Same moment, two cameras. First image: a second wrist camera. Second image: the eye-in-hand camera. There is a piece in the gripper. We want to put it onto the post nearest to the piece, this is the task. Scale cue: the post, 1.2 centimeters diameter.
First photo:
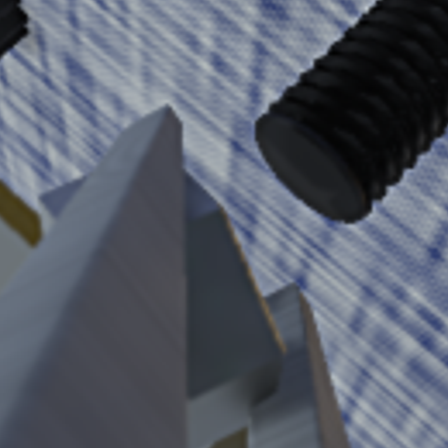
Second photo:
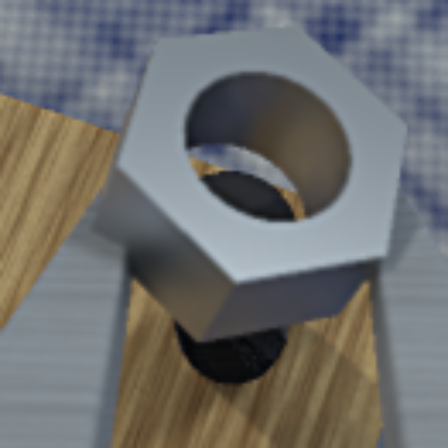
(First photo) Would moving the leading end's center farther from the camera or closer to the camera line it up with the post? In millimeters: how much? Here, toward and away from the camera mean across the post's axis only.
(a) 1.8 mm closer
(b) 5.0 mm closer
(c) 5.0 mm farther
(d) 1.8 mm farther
d
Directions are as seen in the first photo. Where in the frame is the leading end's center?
(219, 276)
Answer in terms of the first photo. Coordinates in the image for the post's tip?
(305, 172)
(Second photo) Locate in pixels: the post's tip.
(229, 234)
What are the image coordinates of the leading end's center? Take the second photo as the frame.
(229, 214)
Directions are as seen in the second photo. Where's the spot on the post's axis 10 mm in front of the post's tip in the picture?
(227, 196)
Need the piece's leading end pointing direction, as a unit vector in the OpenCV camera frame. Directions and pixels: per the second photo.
[-0.29, 0.53, 0.80]
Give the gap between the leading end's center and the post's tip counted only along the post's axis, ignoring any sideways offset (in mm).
11.6 mm
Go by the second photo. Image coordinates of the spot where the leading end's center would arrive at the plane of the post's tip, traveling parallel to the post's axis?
(230, 257)
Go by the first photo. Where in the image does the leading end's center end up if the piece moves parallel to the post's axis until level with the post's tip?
(319, 174)
